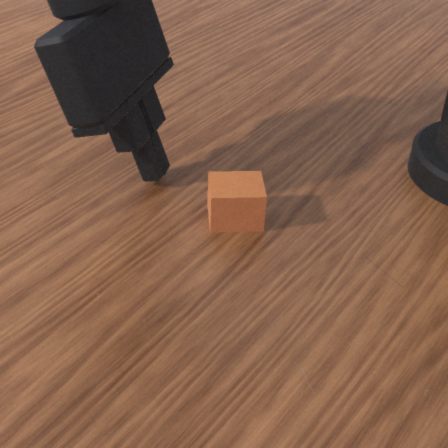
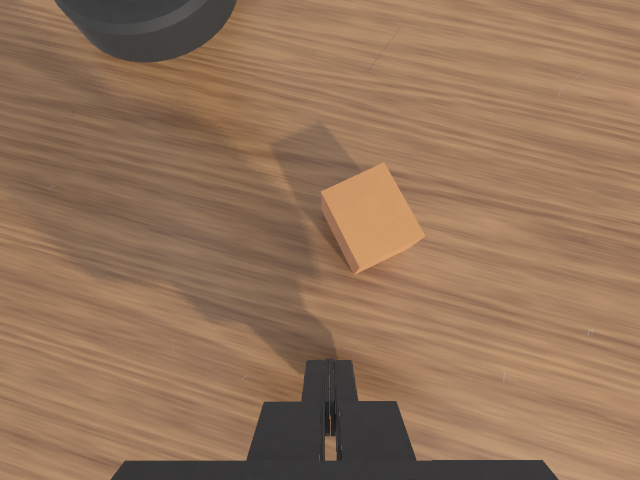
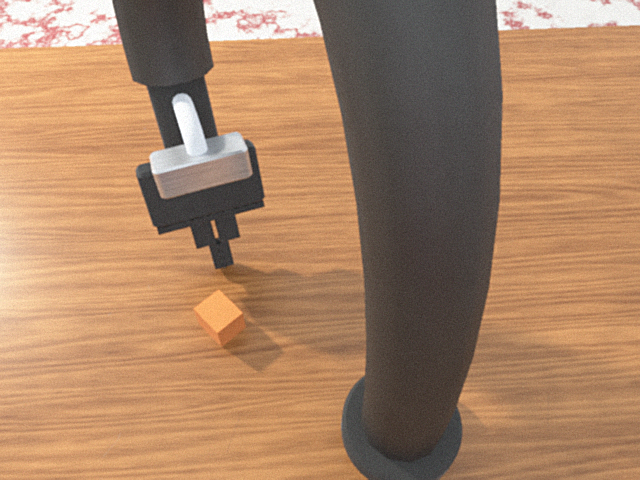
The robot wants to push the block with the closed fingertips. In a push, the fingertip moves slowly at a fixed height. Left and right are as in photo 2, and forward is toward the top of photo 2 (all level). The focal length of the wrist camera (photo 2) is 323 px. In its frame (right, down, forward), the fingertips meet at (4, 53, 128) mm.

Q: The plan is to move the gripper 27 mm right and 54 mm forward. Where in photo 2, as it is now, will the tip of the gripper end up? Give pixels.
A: (390, 240)

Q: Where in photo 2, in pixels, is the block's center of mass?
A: (368, 222)

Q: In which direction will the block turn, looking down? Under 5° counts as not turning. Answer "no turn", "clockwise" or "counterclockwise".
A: counterclockwise
